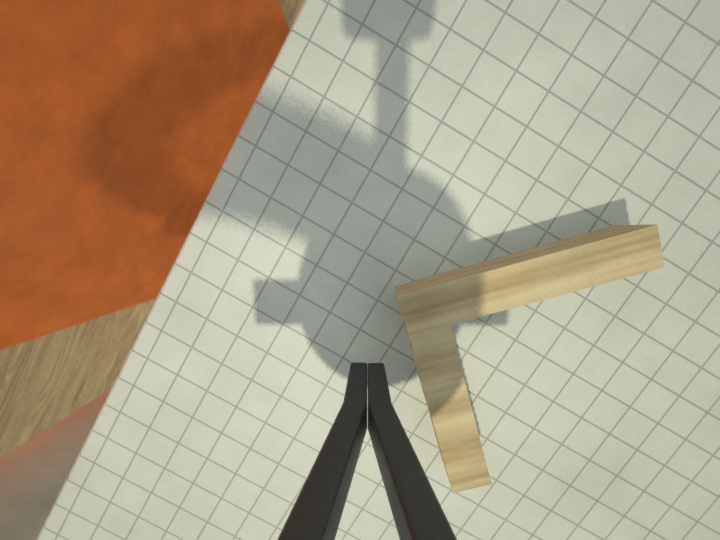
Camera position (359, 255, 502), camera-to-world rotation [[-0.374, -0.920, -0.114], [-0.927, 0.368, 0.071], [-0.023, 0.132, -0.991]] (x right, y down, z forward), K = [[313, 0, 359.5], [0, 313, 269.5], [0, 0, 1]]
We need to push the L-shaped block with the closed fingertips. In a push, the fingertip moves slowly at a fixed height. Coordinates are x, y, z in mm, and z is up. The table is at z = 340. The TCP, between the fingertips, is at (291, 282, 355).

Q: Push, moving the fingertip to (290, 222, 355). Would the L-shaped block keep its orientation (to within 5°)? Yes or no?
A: Yes

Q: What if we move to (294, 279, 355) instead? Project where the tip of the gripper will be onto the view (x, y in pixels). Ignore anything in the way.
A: (369, 369)

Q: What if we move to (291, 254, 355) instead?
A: (420, 356)

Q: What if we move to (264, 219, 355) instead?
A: (506, 381)

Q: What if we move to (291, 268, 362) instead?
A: (395, 373)
